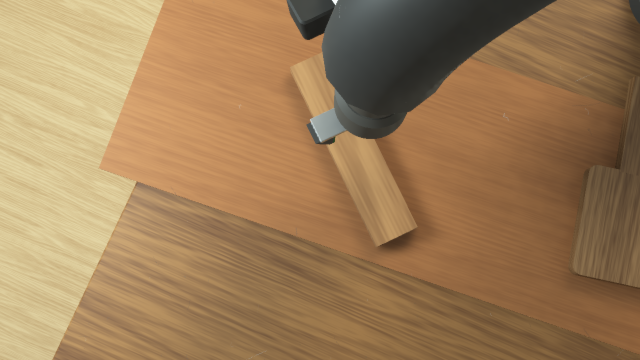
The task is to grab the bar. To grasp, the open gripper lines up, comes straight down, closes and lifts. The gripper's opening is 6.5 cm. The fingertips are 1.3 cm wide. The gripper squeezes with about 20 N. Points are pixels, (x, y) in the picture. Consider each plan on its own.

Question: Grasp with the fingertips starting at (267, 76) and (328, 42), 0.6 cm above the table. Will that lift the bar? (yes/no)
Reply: no

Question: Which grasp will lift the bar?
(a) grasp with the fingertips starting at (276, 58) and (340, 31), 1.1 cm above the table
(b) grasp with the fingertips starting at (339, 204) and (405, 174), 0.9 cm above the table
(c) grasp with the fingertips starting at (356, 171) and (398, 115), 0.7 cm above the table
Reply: (b)

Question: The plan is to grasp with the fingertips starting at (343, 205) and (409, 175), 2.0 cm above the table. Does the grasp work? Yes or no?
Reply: No

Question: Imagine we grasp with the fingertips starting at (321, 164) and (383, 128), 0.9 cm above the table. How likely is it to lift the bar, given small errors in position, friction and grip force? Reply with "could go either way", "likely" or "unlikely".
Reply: likely

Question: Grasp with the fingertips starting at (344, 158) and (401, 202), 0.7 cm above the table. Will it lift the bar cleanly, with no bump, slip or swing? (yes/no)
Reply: no

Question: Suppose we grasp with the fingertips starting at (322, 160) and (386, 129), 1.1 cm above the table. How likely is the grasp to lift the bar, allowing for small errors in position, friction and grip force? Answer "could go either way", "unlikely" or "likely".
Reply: could go either way
